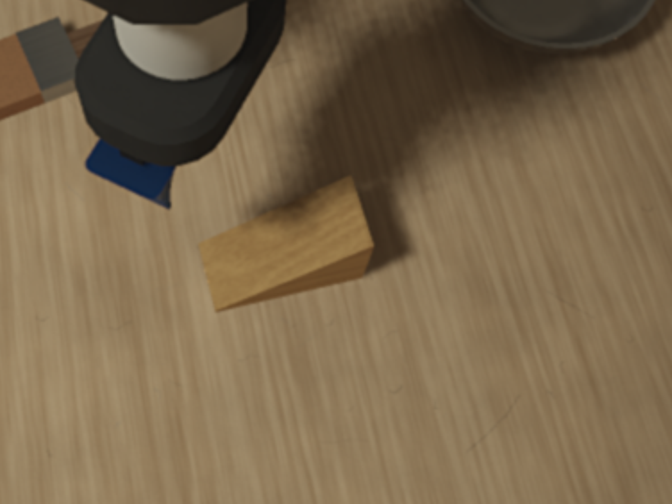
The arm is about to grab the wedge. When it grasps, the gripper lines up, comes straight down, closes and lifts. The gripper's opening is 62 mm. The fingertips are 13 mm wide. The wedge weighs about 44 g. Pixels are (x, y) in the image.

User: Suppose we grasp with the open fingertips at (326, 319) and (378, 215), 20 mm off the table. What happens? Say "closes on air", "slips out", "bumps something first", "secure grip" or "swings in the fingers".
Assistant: slips out
